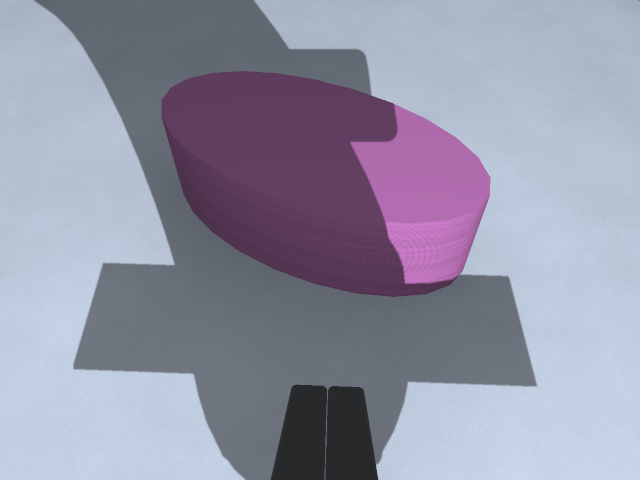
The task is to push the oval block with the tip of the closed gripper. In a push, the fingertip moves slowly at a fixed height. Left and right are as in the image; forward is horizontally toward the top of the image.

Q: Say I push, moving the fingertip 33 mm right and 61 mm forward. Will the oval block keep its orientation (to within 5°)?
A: No

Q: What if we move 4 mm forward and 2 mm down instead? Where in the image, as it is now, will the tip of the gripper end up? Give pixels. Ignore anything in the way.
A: [326, 415]

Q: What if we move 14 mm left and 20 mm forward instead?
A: [271, 352]
